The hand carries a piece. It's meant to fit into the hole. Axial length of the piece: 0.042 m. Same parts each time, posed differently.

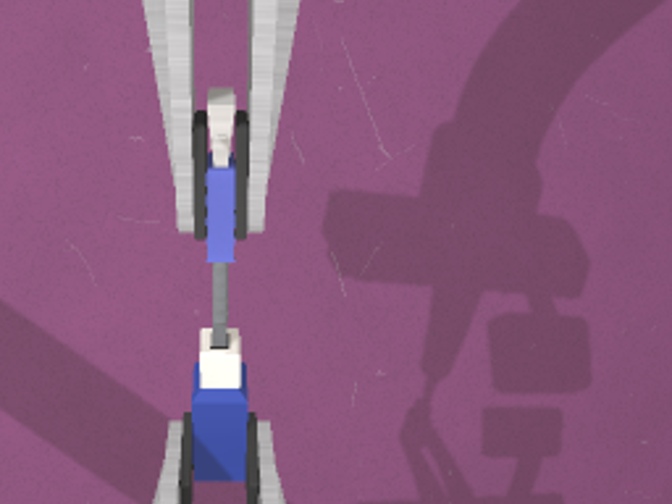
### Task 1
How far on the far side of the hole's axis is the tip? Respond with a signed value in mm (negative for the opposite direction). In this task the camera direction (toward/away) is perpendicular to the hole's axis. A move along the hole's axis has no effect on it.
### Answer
0.0

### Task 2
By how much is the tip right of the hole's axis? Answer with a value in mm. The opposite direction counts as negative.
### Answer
0.0
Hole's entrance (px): x=220, y=340

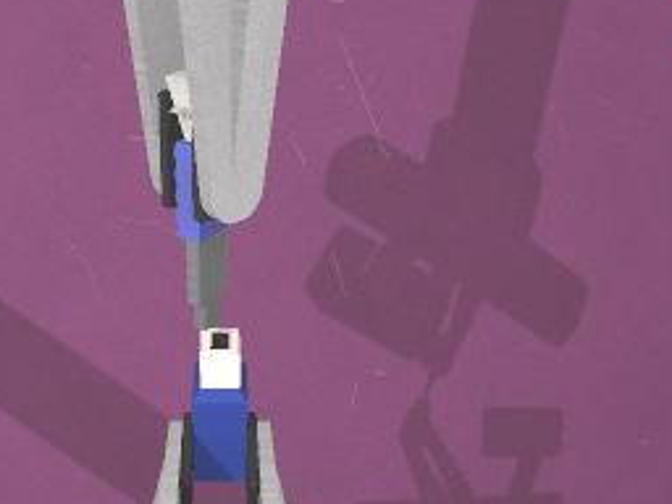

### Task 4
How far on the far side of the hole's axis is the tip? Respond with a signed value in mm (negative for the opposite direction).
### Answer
-1.9

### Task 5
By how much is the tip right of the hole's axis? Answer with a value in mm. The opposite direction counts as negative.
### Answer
-2.0
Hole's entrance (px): x=220, y=340

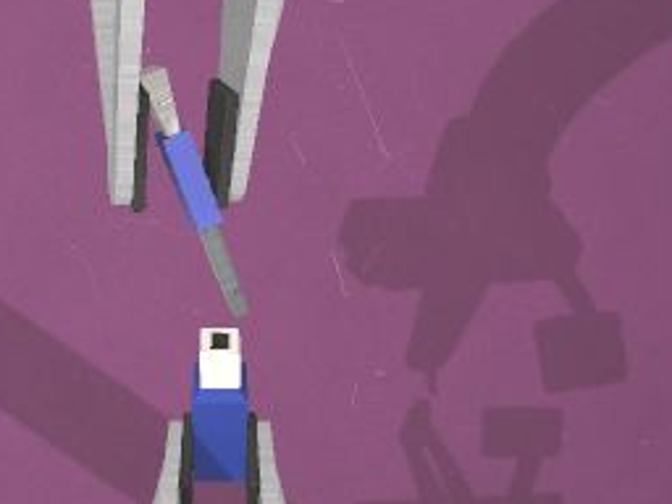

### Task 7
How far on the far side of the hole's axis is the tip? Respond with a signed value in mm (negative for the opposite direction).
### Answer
-0.2

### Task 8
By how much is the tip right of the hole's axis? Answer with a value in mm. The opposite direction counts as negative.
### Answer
3.1
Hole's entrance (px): x=220, y=340

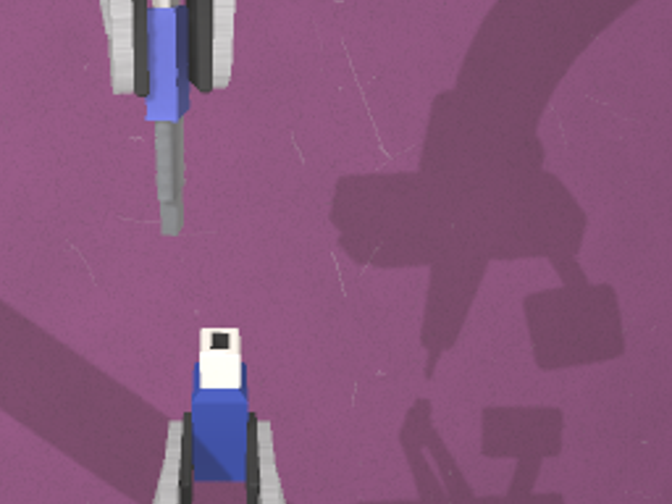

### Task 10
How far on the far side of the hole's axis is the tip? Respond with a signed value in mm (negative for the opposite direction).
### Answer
-6.4

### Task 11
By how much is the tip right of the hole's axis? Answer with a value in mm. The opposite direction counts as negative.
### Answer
-7.1
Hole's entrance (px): x=220, y=340
